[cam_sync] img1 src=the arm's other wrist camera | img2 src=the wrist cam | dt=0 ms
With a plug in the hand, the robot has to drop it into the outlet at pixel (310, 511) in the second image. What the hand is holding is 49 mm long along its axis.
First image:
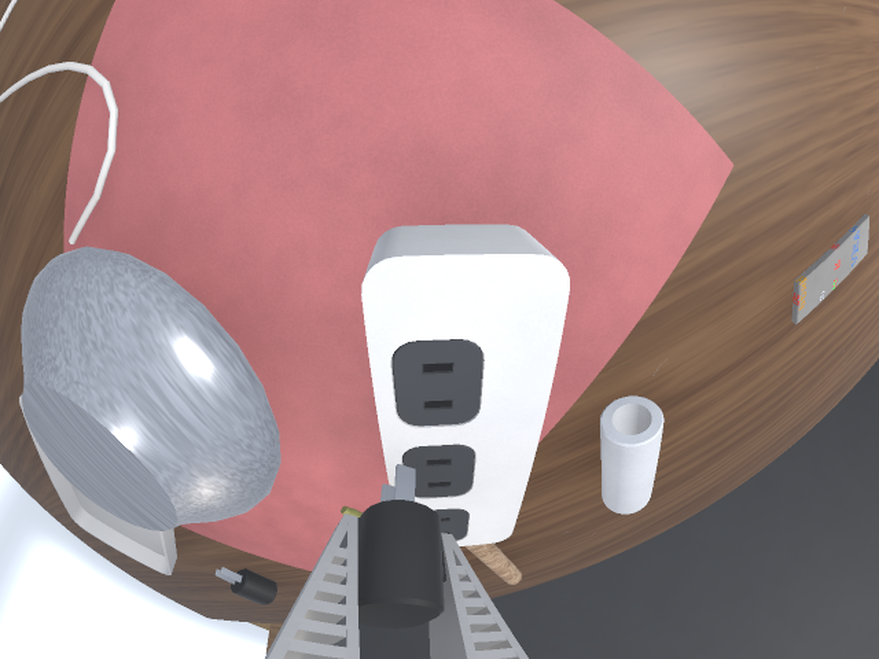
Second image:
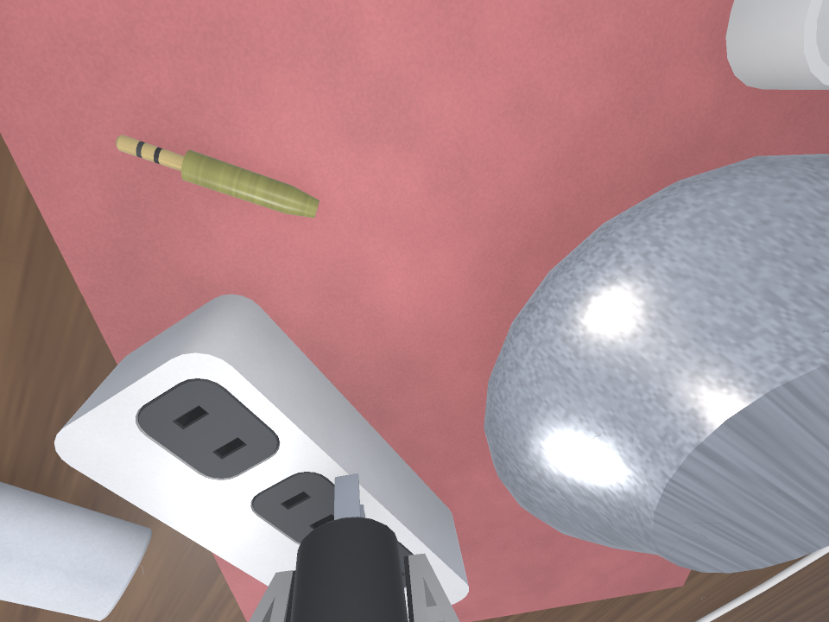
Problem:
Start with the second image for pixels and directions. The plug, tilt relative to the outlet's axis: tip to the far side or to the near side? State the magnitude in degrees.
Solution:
Far side, 1.3°
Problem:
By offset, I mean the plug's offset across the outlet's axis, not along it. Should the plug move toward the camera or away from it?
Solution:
away
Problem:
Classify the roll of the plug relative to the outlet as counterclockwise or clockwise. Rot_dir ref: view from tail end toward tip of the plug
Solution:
Clockwise
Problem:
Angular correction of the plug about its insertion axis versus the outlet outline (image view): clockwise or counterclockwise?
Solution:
counterclockwise
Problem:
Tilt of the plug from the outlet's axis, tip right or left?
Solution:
Left
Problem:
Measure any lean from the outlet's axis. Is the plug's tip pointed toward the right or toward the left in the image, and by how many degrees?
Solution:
Toward the left, 1.6°
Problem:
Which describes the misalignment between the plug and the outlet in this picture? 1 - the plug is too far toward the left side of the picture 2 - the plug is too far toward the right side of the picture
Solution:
2
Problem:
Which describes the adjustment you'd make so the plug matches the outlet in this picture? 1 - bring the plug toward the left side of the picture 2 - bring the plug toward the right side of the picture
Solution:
1
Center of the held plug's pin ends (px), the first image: [398, 476]
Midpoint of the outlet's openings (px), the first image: [439, 474]
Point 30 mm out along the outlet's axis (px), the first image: [446, 553]
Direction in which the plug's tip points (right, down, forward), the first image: [-0.03, -0.50, 0.87]
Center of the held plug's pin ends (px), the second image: [349, 491]
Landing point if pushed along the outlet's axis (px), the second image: [349, 490]
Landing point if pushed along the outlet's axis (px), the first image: [398, 476]
